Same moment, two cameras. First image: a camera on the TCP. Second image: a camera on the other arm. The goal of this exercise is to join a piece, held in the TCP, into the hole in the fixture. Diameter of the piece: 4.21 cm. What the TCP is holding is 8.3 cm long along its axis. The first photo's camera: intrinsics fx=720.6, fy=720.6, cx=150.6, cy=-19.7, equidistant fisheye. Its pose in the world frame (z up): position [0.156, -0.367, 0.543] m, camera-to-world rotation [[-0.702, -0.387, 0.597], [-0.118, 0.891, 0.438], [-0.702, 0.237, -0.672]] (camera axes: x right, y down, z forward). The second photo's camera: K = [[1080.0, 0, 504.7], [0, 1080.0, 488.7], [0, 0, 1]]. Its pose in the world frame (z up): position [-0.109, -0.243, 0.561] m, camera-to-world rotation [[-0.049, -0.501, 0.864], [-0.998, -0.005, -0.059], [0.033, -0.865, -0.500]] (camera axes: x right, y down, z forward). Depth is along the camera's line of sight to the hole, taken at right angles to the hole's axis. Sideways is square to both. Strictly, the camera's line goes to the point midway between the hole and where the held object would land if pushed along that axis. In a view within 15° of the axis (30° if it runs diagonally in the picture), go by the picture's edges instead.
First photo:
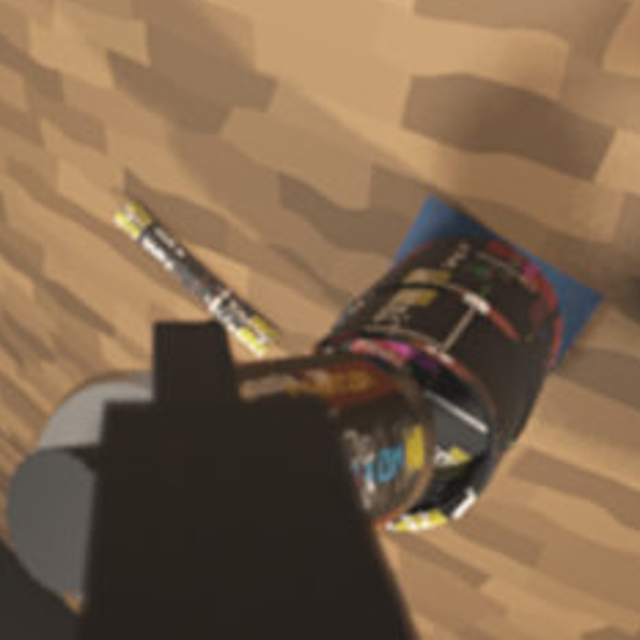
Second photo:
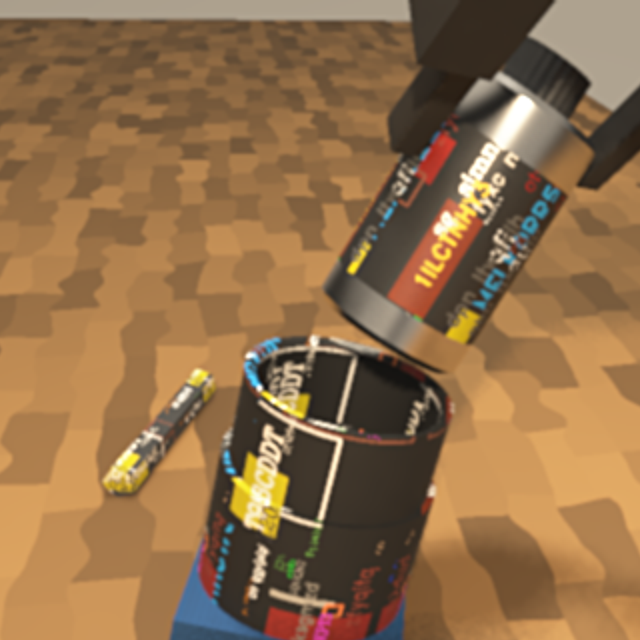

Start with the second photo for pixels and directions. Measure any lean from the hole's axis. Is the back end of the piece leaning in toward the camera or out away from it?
away
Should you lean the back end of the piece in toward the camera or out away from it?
toward
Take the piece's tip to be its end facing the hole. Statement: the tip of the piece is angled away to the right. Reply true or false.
false
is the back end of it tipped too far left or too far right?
right
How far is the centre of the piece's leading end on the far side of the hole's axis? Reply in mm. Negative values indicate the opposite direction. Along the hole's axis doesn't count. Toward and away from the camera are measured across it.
5.2
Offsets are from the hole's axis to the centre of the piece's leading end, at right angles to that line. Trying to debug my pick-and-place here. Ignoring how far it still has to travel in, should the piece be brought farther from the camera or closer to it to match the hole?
Closer
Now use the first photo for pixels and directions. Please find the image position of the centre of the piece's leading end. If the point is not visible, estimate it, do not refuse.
[348, 441]
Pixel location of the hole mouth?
[381, 437]
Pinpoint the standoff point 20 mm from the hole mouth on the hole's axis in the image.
[342, 482]
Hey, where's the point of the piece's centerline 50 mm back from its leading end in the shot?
[210, 486]
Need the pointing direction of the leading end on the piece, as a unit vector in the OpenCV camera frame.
[0.65, 0.36, 0.67]
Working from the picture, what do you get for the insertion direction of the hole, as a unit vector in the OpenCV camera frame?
[0.65, 0.00, 0.76]
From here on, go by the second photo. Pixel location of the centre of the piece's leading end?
[385, 334]
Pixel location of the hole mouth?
[351, 383]
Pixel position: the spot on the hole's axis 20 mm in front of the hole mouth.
[368, 316]
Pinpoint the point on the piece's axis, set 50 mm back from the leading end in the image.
[486, 173]
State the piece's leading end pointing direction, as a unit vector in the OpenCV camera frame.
[-0.55, 0.81, 0.21]
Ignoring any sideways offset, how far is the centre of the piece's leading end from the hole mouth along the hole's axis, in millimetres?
14.4 mm
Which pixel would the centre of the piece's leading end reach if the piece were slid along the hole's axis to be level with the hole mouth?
[373, 381]
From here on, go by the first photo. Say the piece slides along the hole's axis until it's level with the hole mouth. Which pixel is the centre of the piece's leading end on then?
[375, 410]
